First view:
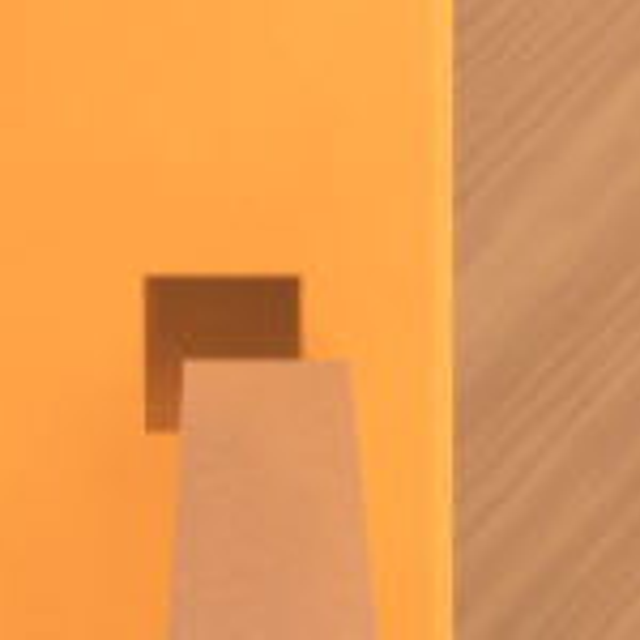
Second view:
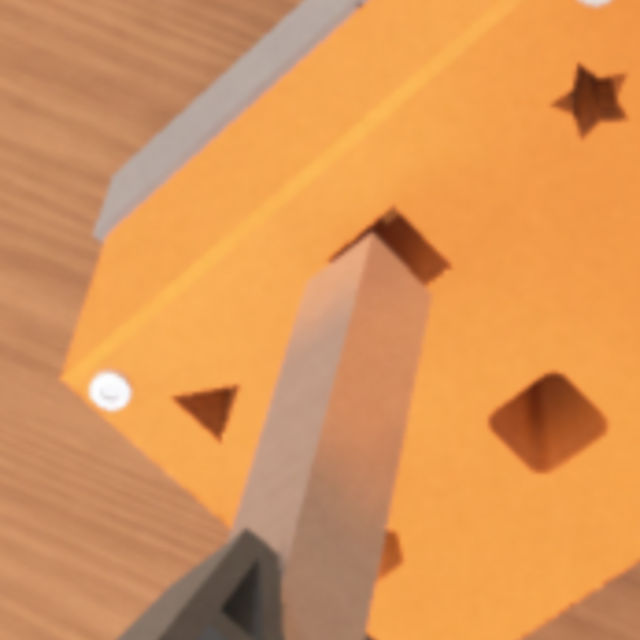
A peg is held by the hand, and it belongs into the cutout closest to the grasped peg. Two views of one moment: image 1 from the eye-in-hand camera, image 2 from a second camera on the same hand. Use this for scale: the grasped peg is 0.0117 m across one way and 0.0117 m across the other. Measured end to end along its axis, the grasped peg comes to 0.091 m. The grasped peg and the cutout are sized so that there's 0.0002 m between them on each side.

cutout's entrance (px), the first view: (222, 355)
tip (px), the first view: (266, 449)
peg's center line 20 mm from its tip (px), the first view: (269, 609)
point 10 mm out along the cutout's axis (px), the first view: (218, 438)
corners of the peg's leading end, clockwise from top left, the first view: (184, 361), (349, 359), (350, 538), (183, 540)
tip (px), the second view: (369, 287)
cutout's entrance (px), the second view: (389, 263)
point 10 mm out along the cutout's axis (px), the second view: (389, 297)
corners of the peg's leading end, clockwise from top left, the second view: (306, 281), (372, 232), (432, 294), (366, 340)
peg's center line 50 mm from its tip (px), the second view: (308, 531)
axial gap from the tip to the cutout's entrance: 11.7 mm
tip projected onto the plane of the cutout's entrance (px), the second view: (370, 248)
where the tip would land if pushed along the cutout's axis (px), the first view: (268, 350)
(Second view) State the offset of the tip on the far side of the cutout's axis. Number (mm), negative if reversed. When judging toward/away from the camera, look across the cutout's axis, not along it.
-2.3
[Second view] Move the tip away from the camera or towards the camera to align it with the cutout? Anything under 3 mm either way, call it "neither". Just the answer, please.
neither
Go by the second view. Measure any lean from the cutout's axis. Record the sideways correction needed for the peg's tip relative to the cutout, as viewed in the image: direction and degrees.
Left, 6.6°
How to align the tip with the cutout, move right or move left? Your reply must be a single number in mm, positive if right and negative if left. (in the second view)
2.6
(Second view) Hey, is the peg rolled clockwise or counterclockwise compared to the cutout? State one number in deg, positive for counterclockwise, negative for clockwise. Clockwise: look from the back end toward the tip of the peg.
0.0
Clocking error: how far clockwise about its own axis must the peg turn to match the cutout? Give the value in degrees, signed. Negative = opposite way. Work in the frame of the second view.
0.0
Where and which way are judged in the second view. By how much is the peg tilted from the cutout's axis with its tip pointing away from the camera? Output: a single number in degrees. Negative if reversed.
-4.9
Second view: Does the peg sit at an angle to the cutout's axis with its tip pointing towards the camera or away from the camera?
towards
